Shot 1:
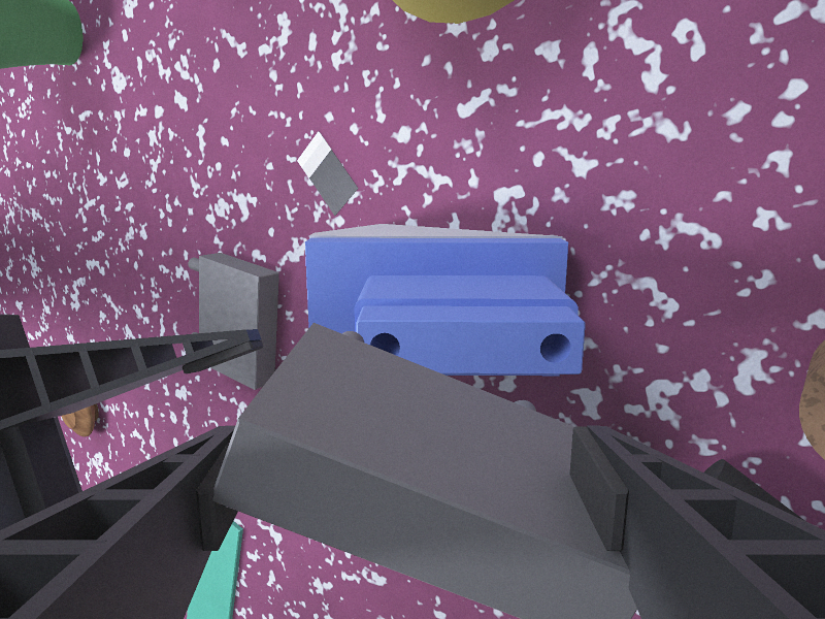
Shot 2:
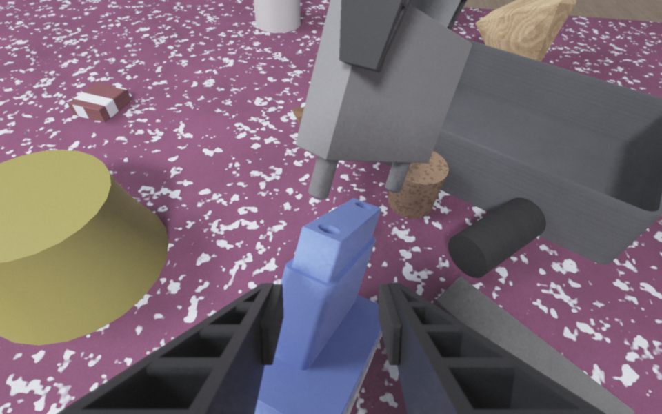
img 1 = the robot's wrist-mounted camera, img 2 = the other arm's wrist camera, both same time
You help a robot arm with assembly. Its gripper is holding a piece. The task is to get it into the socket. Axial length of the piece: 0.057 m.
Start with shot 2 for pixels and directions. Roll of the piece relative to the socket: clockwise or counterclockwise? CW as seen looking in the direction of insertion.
clockwise

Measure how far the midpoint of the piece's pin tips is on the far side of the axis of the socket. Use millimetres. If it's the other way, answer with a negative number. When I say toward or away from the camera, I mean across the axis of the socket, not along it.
-9

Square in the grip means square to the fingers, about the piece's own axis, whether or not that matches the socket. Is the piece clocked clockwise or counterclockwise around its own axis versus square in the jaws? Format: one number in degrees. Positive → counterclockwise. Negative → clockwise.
-22

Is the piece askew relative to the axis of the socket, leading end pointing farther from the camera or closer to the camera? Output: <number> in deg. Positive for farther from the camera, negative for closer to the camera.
2

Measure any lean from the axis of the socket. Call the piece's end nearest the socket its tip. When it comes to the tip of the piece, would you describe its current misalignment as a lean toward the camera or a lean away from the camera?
Away
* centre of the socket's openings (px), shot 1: [470, 347]
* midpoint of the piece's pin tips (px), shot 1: [437, 378]
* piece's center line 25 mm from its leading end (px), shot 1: [435, 429]
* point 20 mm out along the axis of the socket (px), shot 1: [478, 377]
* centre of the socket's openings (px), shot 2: [348, 215]
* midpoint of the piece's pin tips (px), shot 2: [359, 192]
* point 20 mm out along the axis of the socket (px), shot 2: [363, 165]
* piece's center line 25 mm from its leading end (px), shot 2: [381, 121]
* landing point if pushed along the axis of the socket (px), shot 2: [349, 224]
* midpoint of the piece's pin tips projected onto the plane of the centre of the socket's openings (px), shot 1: [435, 360]

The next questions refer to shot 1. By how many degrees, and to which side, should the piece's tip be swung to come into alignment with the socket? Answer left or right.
2 degrees, left

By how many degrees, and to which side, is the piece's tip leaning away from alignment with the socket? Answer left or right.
2 degrees, right
